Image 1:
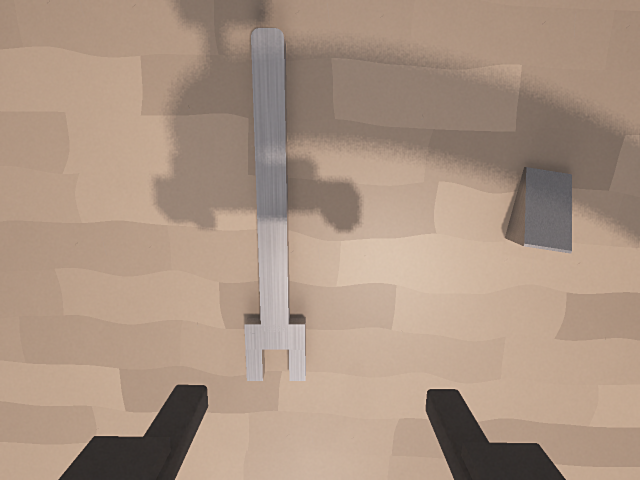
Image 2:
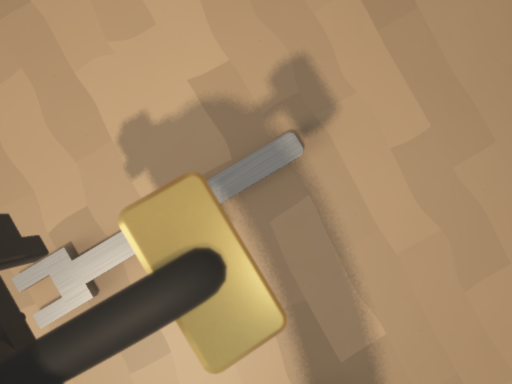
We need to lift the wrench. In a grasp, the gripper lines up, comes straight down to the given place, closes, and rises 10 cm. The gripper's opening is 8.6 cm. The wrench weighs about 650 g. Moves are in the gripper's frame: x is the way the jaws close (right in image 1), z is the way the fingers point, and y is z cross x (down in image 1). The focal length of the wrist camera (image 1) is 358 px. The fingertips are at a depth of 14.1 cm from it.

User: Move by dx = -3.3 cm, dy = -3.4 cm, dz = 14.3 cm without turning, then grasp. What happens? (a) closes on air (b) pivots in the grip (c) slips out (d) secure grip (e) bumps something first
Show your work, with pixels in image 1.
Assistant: Open fingertips: (220, 235) and (332, 237)
Their height above the table: 0.5 cm
Way in: clear.
The fingers overlap it by 0.7 cm from their tips.
Width at the pads: 2.1 cm
Once gripped, the pads press on it head-on.
Weight: about 650 g
Center of mass: (273, 238), 0.1 cm horizontally from the middle of where it's gripped
The pads can hold that.
Answer: d

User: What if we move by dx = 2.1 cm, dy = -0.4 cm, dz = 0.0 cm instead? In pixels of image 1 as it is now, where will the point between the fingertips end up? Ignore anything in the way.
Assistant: (369, 391)

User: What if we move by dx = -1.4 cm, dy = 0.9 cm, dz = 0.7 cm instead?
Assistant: (283, 406)

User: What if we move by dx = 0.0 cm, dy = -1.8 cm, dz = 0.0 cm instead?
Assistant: (318, 358)

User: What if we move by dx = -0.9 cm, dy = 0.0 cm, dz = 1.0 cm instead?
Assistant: (296, 383)

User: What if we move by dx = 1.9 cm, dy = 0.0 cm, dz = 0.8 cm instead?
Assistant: (363, 386)

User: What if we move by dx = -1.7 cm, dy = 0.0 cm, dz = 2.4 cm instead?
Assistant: (279, 364)

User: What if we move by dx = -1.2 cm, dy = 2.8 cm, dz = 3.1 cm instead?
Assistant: (293, 406)
